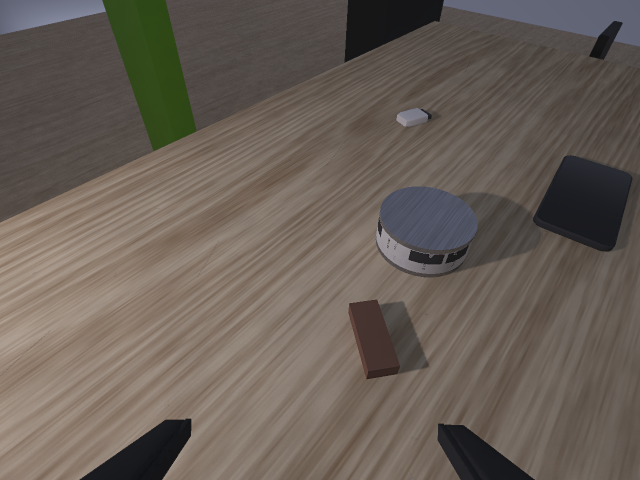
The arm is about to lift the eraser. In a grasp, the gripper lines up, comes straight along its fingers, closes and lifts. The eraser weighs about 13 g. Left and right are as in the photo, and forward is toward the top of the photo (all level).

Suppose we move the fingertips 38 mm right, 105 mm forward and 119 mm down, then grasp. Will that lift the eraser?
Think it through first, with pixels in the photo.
Open fingertips: (313, 335) and (421, 337)
Their height above the table: 8 mm
Way in: clear.
The fingers overlap it by 9 mm from their tips.
Width at the pads: 24 mm
Once gripped, the pads press on it about 5° from head-on.
Weight: about 13 g
Center of mass: (372, 337)
The pads can hold that.
Answer: Yes

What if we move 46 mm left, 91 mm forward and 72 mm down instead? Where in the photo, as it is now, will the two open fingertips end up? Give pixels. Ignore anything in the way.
(178, 315) and (306, 317)

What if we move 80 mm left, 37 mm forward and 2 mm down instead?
(12, 328) and (214, 331)

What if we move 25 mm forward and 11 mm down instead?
(213, 368) and (416, 372)

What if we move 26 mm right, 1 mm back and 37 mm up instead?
(262, 381) and (575, 387)
